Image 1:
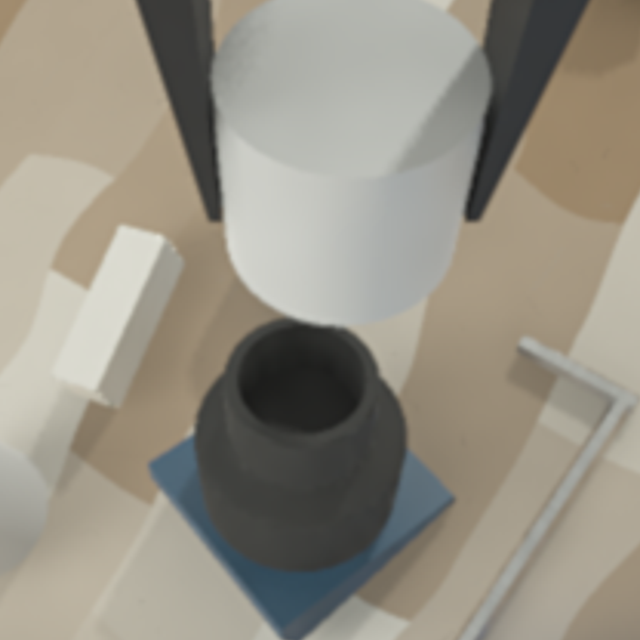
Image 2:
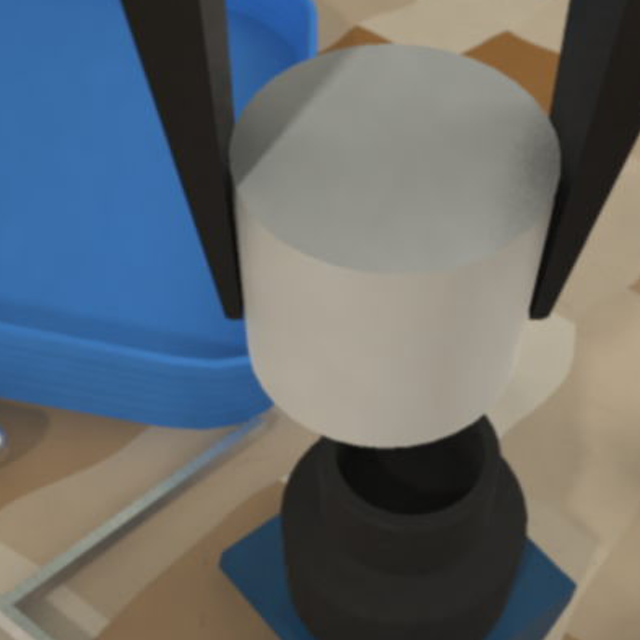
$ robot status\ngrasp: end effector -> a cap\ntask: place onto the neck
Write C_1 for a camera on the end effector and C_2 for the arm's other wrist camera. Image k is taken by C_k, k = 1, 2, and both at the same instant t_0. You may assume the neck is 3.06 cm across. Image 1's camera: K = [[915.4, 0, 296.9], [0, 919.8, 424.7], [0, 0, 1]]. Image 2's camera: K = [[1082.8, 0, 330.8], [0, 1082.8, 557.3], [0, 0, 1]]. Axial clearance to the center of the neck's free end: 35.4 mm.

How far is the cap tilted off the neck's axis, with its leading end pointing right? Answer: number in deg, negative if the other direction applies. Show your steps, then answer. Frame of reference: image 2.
Leading end at (382, 337)
30 mm back along its center line: (394, 160)
If it were straight, that would be at (391, 164)
The difference has a component of 1.9 px right
At about 8.93 px/mm, that's 1.9 / 8.93 = 0.2 mm
Its tail end leans asin(0.2 / 30) = 0° that way
Answer: 0
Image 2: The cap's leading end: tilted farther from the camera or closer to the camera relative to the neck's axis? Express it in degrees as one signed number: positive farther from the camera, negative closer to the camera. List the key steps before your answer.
If it were straight, the cap would be seen about 39° from end-on
It's seen about 40° from end-on
Its tail end leans 40 - 39 = 1° farther from the camera, so its leading end points closer to the camera
Answer: -1
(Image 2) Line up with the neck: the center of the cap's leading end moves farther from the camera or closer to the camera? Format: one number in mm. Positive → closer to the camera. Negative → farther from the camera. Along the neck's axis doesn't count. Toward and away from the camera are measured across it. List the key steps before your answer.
Image 2: leading end at (382, 337), neck at (409, 450)
Image 1: leading end at (340, 232), neck at (302, 378)
Let g be the gap along the axis, d the offset away from image 2's camera, and s the offset to the right in image 2
s ≈ -5.3 mm
In image 2 it looks 14.9 mm out along the axis: 0.55 g + 0.83 d + 0.02 s = 14.9
In image 1 it looks 23.5 mm out along the axis: 0.54 g - 0.84 d + 0.06 s = 23.5
Solving: g = 35.6 mm, d = -5.5 mm
Answer: -5.5
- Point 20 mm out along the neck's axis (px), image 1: (303, 314)
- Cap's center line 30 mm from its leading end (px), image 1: (350, 82)
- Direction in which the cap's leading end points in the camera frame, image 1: [0.00, 0.48, 0.88]
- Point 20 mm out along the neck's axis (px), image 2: (417, 377)
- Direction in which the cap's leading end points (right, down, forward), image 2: [0.00, 0.48, 0.88]
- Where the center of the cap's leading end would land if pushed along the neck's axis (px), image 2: (375, 475)
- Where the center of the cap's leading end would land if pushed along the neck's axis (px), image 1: (331, 356)
